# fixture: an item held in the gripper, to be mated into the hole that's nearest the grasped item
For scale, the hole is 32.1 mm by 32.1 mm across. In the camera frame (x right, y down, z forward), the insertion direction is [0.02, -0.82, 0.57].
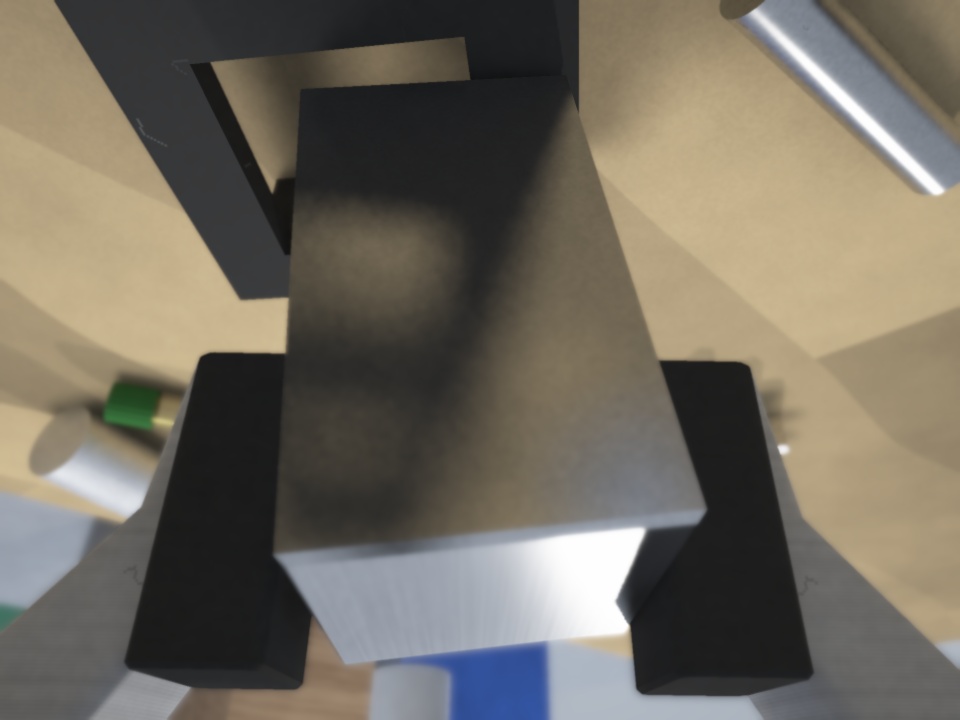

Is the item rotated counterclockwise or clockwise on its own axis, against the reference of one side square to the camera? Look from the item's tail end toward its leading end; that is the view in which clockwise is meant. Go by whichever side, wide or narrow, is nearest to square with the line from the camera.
clockwise
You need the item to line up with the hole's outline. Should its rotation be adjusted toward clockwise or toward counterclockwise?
It should be adjusted toward counterclockwise.
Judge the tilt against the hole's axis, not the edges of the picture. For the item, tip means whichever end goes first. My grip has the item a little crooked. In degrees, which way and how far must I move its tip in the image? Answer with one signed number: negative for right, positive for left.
-7°
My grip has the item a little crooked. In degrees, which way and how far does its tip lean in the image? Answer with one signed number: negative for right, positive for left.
7°
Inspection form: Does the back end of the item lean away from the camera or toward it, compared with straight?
The back end leans 2° toward the camera.
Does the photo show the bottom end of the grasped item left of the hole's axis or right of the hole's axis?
right
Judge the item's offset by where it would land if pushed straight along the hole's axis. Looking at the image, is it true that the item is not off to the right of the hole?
No
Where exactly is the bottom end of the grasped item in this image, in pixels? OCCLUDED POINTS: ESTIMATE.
(439, 182)
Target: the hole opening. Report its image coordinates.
(360, 163)
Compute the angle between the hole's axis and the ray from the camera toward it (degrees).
41°
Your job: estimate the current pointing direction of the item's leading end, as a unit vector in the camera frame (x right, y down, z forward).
[-0.11, -0.81, 0.58]
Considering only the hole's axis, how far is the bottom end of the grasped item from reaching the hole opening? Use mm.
2.3 mm
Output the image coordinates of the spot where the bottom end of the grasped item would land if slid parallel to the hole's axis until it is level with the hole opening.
(440, 170)
